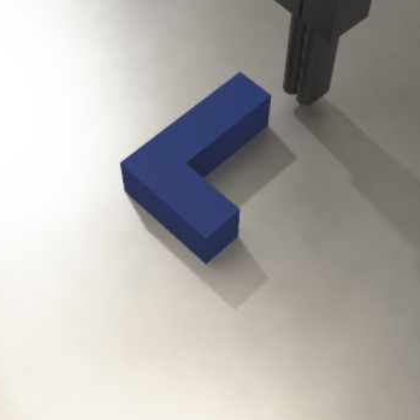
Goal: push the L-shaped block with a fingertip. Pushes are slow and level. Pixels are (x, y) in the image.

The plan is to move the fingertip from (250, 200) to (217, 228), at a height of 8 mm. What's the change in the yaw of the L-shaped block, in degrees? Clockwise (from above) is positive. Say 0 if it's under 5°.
20
